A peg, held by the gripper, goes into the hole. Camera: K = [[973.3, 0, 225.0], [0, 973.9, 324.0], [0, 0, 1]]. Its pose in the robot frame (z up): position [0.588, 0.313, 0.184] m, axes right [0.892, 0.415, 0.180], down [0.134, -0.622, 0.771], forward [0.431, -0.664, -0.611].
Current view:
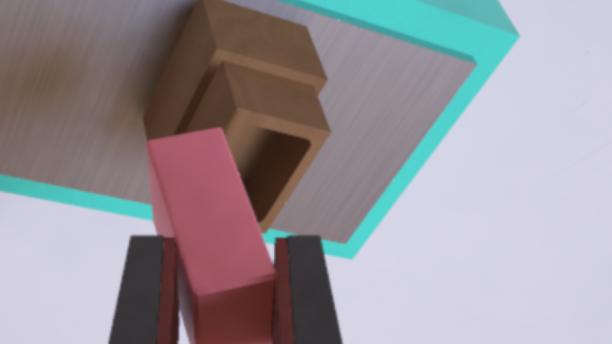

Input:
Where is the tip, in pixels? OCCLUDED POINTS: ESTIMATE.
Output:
[185, 175]
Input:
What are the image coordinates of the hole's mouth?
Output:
[252, 176]
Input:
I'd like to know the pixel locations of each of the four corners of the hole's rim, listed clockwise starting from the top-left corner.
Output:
[243, 122], [314, 140], [260, 225], [193, 211]
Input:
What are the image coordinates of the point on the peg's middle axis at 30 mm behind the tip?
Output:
[232, 315]
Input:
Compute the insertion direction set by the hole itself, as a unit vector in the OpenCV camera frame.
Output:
[-0.18, -0.77, 0.61]
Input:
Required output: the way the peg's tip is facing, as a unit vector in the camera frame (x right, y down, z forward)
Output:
[-0.26, -0.79, 0.56]
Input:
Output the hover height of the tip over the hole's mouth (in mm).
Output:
9.3 mm
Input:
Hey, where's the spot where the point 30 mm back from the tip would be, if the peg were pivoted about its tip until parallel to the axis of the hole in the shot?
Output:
[216, 311]
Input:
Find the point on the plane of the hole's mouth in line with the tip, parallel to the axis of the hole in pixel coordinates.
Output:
[177, 138]
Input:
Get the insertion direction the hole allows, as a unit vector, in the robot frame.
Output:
[0.00, 0.00, -1.00]
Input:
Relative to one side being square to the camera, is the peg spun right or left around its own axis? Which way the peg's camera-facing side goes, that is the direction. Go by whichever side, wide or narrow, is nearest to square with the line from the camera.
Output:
right
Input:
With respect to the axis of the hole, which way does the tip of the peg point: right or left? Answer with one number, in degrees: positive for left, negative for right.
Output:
+4
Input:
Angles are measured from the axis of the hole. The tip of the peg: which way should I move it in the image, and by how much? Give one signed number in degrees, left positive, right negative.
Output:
-4°
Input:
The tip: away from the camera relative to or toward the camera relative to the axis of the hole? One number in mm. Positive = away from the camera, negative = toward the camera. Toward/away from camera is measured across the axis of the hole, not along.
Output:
-13.5
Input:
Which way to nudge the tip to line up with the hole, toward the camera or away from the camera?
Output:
away
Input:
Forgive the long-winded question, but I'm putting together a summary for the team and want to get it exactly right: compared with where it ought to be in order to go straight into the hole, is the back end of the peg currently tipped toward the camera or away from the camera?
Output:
Away
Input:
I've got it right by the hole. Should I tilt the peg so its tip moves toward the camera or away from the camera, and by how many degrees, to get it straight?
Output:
Tip away from the camera, 4°
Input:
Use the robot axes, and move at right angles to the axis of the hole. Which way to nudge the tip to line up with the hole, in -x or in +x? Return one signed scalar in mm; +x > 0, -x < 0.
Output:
+17.1
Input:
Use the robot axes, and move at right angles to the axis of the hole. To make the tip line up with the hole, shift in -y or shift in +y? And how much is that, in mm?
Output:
-y, 4.4 mm
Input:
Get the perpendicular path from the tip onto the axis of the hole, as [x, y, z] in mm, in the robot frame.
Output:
[17.1, -4.4, 0.0]
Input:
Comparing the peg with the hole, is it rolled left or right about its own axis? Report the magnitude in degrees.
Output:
left, 26°
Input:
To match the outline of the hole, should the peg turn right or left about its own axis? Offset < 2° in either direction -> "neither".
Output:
right
